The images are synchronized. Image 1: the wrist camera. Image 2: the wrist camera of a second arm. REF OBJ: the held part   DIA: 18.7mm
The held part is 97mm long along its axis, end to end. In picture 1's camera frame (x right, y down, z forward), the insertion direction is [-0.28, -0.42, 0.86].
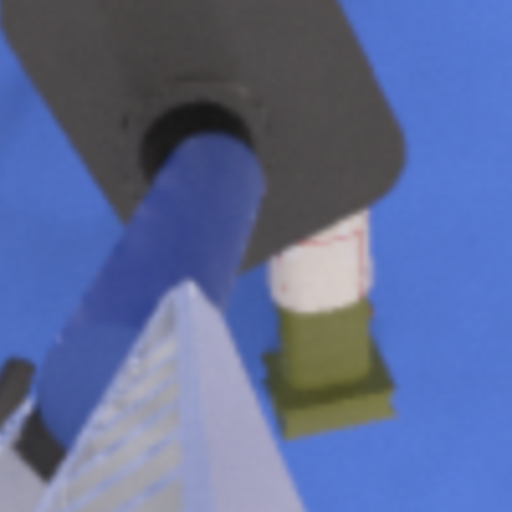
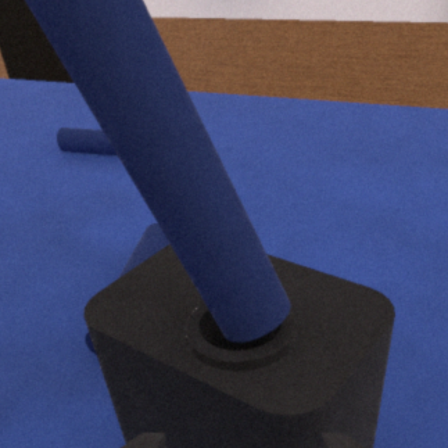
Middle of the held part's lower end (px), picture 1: (213, 183)
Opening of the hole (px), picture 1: (196, 153)
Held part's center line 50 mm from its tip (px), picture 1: (172, 269)
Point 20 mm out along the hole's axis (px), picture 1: (214, 208)
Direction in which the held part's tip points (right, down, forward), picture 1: [0.00, -0.17, 0.99]
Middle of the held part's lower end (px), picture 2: (256, 317)
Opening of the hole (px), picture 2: (240, 323)
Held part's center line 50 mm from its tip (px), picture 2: (154, 128)
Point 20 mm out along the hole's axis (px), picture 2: (234, 257)
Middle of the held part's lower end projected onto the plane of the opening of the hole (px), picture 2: (257, 329)
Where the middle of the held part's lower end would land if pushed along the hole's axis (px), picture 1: (209, 173)
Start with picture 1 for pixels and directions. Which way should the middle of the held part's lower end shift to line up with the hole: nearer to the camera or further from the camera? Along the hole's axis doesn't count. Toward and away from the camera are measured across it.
Nearer
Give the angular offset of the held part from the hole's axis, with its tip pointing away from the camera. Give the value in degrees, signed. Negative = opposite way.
19.8
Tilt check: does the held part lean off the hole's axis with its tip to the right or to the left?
Right
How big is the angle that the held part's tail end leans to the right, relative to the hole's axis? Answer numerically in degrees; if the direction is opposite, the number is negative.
-11.6
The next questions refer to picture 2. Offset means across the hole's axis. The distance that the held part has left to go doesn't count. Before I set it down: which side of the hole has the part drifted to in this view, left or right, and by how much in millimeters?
Right, 4 millimeters
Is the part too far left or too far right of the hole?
right
